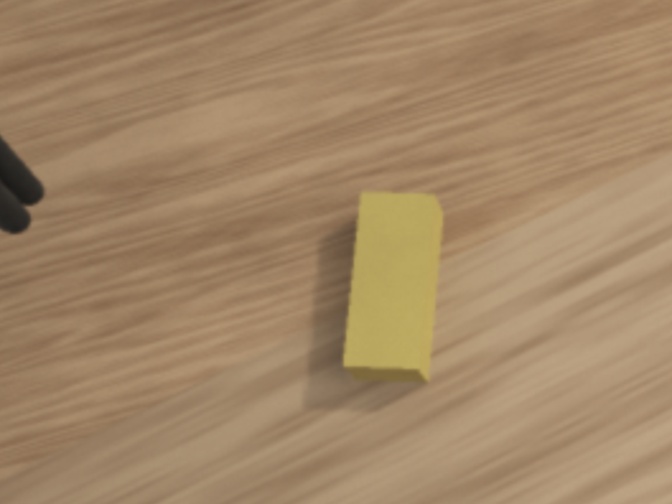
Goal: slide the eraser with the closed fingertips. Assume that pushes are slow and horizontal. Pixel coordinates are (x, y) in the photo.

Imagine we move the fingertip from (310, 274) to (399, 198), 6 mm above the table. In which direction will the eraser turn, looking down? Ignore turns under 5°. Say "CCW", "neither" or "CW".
CW
